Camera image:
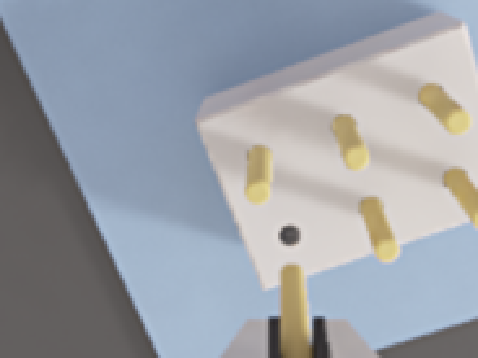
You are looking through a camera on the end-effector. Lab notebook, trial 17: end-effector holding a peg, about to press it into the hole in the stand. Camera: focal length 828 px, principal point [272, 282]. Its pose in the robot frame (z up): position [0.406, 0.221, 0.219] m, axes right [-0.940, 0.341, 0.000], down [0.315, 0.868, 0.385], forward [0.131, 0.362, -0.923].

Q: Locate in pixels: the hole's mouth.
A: [289, 235]
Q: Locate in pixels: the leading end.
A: [291, 273]
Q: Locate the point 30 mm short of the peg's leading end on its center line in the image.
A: [295, 340]
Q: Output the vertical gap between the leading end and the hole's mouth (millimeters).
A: 30.7 mm
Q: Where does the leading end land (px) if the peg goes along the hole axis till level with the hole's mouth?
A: [288, 224]
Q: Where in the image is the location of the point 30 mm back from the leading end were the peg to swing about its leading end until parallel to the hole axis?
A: [295, 340]
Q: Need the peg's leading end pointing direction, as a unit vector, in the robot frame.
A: [0.00, 0.00, -1.00]
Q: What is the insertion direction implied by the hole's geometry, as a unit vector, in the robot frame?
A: [0.00, 0.00, -1.00]
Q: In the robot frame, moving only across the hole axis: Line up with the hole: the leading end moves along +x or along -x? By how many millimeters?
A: +x, 0.8 mm
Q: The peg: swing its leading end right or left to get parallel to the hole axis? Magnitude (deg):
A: 0.0°
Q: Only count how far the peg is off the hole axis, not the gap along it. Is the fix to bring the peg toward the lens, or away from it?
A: Away from the lens, 2.8 mm.
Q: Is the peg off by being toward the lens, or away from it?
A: Toward the lens, 2.8 mm.
